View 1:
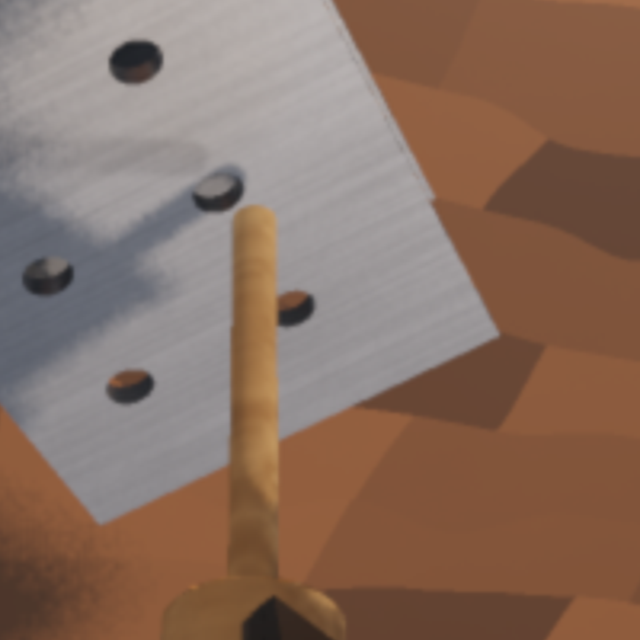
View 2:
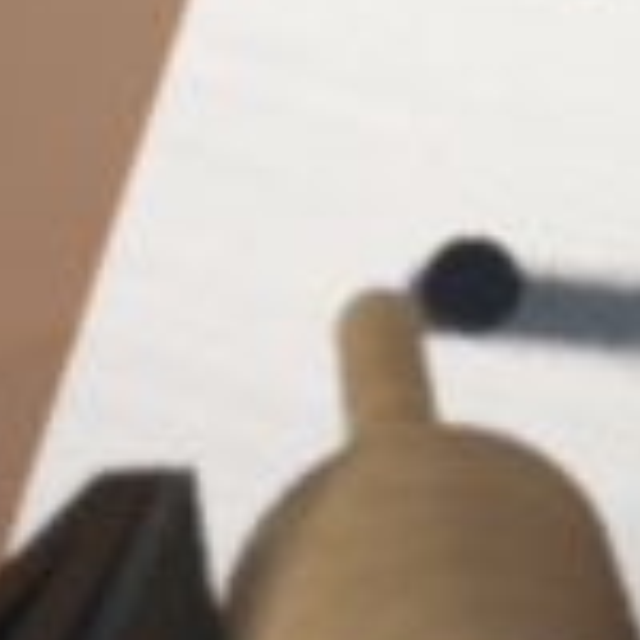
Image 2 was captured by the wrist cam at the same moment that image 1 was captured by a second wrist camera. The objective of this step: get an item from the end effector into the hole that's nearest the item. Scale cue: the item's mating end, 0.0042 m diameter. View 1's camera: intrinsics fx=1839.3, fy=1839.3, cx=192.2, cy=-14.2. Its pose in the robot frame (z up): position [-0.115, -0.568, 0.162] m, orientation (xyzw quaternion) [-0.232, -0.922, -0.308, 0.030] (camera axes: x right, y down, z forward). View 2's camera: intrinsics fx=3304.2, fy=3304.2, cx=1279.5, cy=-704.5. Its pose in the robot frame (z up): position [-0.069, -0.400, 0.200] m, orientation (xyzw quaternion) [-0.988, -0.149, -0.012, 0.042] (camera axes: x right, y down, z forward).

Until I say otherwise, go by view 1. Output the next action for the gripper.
Tilt the item's tail end 15° right and 5° to the near side, pivoting on its leading end. Shift the item 3 mm left and 2 mm to the far side. Then push it straight in.
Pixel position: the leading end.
[254, 219]
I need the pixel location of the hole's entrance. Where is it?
[218, 193]
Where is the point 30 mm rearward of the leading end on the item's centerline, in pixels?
[253, 495]
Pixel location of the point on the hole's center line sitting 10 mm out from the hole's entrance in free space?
[240, 260]
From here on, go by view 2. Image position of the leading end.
[377, 327]
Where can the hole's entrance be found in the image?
[471, 285]
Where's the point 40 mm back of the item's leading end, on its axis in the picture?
[419, 606]
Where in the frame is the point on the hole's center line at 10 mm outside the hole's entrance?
[428, 331]
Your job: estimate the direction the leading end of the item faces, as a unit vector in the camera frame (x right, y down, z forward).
[-0.30, 0.04, 0.95]
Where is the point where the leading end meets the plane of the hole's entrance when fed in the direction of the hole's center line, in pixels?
[410, 295]
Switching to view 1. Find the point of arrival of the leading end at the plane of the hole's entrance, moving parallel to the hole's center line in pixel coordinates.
[238, 172]
